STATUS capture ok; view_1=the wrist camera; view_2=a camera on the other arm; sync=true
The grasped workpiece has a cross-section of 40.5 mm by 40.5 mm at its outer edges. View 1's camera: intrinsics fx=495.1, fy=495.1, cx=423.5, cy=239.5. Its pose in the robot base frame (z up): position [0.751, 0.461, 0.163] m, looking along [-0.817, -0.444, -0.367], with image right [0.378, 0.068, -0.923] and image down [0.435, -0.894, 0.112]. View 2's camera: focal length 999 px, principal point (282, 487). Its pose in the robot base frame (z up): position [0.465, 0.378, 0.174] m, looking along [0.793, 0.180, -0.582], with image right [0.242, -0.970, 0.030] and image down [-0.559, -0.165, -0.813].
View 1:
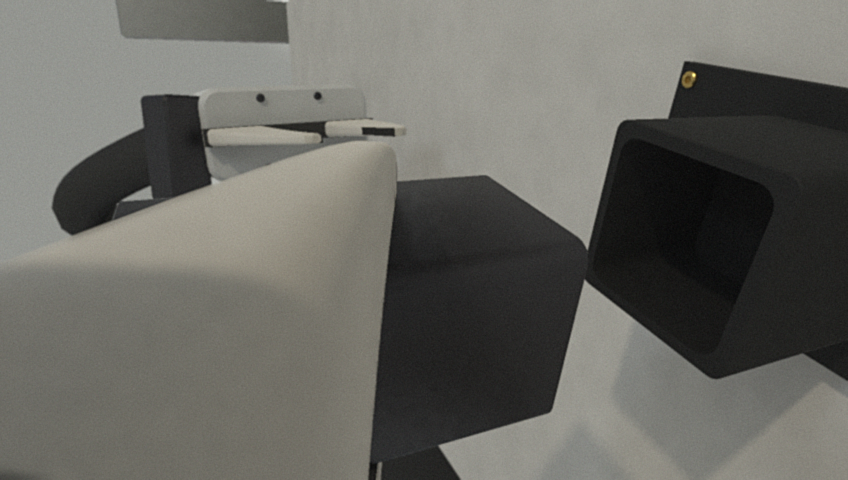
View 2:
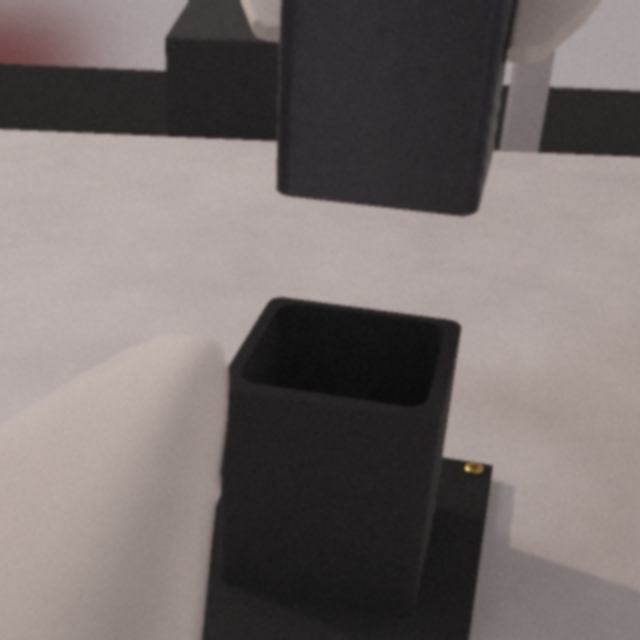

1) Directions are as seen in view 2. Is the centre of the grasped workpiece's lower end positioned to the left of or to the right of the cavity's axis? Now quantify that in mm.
6 mm right
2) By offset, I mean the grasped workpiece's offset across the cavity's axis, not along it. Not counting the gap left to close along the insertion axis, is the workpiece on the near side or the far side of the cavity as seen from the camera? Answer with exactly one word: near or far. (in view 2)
near
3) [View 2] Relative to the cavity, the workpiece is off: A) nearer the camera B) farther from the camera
A
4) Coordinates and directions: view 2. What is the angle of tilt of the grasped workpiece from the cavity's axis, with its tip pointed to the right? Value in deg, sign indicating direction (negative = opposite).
0
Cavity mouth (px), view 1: (664, 241)
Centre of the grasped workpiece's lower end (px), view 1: (513, 287)
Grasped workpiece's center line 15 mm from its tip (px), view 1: (452, 297)
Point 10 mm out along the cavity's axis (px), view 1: (633, 246)
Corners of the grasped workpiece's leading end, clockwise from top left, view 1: (481, 170), (594, 246), (551, 421), (463, 312)
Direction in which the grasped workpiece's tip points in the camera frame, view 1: [0.92, -0.11, 0.37]
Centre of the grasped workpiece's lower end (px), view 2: (388, 174)
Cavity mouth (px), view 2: (347, 351)
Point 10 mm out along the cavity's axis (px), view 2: (350, 312)
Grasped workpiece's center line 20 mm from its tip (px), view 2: (397, 74)
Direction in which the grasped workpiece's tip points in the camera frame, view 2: [-0.03, 0.81, 0.58]
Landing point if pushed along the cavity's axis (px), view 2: (371, 354)
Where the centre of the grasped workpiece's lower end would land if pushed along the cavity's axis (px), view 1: (658, 262)
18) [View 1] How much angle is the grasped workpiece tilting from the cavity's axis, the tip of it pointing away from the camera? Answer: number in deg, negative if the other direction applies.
0
